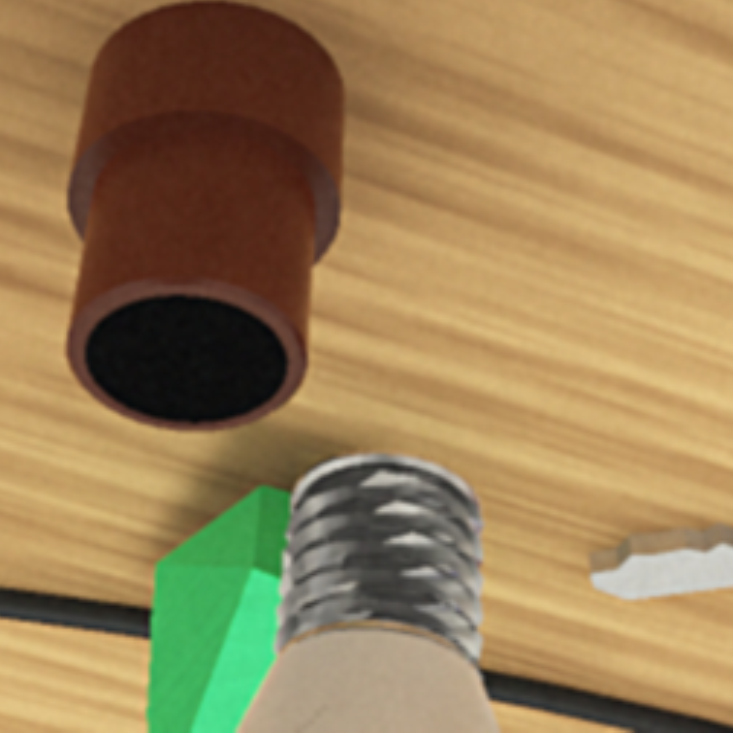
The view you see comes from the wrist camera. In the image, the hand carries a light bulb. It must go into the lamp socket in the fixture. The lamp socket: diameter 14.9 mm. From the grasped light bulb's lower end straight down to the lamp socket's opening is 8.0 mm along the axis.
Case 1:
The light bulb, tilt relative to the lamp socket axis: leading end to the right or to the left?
Right

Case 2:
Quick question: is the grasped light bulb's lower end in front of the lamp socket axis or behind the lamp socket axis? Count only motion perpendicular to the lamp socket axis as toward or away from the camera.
Behind

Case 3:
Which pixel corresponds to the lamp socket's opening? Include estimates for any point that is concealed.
[186, 361]

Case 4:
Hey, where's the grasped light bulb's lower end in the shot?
[386, 502]

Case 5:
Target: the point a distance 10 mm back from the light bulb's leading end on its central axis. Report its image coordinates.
[378, 631]

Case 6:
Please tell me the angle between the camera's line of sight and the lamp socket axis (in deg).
52

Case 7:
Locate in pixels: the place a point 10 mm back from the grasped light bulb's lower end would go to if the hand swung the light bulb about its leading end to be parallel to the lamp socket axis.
[385, 631]

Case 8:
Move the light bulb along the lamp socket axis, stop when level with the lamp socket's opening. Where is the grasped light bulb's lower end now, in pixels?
[387, 408]
